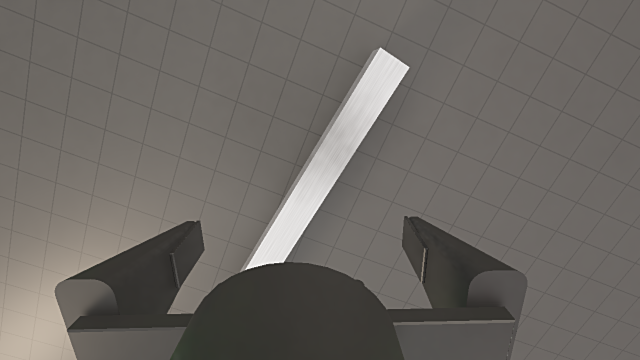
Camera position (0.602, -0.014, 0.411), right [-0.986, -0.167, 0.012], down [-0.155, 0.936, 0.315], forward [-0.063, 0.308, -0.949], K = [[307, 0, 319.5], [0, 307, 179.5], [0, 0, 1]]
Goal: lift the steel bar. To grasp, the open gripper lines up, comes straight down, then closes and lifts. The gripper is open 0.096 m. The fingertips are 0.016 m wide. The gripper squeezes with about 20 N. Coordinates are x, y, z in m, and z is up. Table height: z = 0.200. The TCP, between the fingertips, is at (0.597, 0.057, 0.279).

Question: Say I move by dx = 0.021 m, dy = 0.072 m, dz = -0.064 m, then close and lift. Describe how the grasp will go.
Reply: It swings in the fingers, since they grip too far from its center of mass.

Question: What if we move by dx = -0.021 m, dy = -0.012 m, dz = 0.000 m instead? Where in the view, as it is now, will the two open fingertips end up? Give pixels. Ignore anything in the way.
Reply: (249, 219) and (452, 215)

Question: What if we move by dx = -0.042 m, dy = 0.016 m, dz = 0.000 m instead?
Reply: (284, 275) and (474, 271)

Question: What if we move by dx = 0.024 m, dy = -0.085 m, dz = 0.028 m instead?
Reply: (103, 22) and (421, 17)

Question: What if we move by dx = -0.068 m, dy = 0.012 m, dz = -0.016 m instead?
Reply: (335, 256) and (507, 253)

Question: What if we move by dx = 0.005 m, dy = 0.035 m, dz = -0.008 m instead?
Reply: (195, 283) and (373, 279)

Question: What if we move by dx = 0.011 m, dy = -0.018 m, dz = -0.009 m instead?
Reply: (188, 189) and (385, 185)

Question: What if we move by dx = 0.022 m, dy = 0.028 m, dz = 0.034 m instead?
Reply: (114, 330) and (354, 324)
